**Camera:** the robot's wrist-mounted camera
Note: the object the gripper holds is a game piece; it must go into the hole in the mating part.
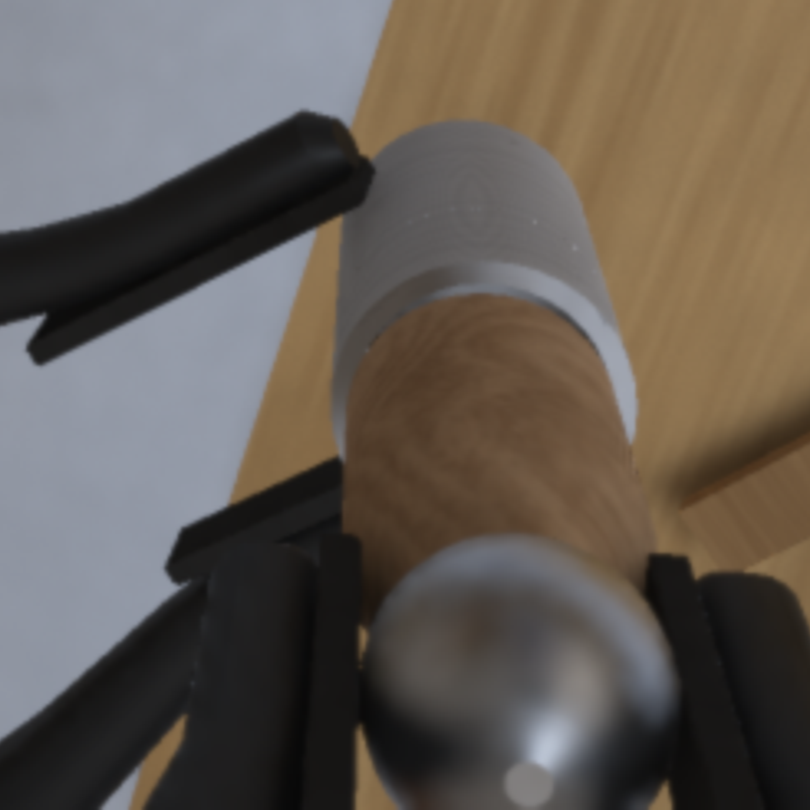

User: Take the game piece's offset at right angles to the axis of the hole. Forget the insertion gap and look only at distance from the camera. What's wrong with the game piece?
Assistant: Too close to the camera.
